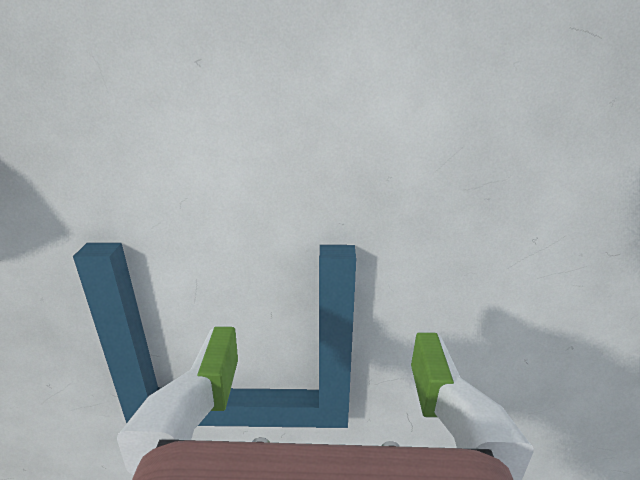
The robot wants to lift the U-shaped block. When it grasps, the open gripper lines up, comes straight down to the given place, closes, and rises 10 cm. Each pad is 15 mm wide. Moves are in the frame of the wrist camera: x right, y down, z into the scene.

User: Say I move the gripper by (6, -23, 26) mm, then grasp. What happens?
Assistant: The fingers miss it, and close on air.

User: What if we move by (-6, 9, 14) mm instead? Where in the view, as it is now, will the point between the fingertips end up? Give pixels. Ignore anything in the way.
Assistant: (311, 359)
